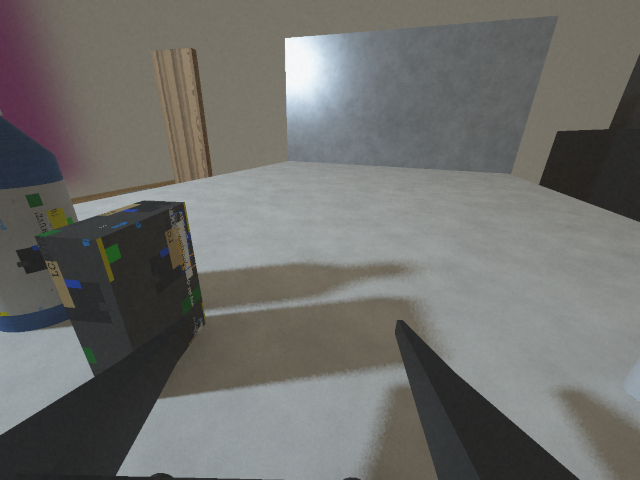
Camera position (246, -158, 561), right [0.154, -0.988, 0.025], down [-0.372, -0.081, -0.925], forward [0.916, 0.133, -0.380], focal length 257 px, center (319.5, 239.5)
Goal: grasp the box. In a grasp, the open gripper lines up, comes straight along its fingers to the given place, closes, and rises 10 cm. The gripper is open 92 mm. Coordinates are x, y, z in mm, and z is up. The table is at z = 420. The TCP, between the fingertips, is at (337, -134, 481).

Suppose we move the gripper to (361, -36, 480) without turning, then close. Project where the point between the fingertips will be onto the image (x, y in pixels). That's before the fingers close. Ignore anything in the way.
(144, 277)

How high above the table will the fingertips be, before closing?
60 mm

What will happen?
It's held firmly, and lifts cleanly.

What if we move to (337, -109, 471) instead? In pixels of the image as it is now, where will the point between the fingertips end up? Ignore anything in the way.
(245, 333)

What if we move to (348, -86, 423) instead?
(223, 379)
